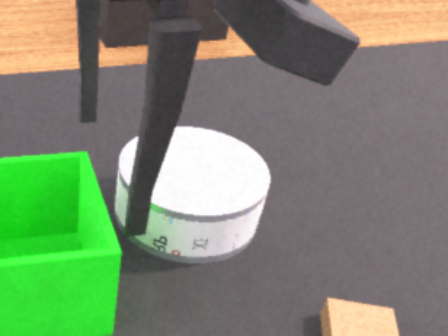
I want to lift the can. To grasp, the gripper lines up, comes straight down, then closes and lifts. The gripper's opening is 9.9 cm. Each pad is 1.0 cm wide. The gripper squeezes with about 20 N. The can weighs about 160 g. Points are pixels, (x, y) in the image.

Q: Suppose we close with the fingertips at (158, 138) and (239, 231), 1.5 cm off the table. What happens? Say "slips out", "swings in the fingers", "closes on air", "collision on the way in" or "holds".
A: collision on the way in
